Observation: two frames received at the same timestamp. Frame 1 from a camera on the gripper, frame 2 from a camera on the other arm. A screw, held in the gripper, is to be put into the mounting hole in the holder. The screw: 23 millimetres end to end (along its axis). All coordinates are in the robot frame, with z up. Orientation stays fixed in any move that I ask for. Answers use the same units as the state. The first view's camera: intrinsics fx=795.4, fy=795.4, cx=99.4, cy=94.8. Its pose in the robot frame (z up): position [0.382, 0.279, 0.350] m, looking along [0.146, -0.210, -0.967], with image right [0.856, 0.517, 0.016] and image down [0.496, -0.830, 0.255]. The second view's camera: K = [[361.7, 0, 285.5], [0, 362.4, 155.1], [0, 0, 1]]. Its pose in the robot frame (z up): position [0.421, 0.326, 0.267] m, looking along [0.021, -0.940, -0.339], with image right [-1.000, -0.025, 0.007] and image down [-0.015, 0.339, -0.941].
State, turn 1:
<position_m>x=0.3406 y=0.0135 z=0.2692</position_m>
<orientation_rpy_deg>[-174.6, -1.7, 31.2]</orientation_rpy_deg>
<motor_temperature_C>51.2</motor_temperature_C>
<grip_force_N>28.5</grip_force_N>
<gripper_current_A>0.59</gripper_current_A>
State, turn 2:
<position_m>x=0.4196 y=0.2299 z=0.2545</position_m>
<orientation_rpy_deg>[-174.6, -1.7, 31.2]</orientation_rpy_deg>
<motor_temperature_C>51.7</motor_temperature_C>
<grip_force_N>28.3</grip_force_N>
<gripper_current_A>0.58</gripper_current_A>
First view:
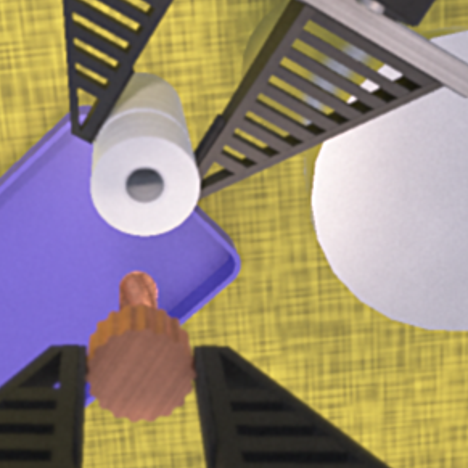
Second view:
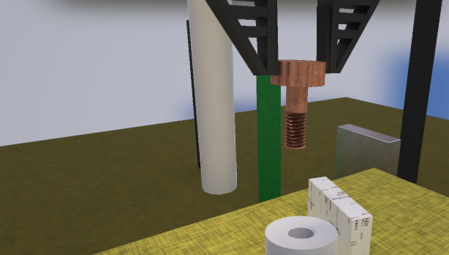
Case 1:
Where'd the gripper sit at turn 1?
x=0.3406 y=0.0135 z=0.2692
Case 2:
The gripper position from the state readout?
x=0.4196 y=0.2299 z=0.2545
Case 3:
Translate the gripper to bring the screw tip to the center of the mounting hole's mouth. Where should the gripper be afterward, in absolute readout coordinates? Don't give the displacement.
x=0.4175 y=0.2385 z=0.2327
